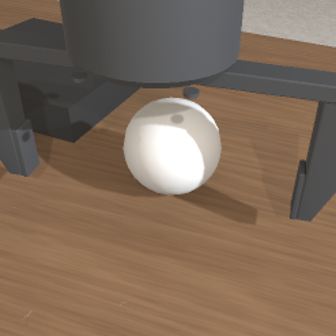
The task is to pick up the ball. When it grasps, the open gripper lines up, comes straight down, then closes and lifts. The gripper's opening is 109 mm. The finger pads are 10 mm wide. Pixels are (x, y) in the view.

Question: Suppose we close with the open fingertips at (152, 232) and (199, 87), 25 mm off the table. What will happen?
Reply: It's held firmly, and lifts cleanly.
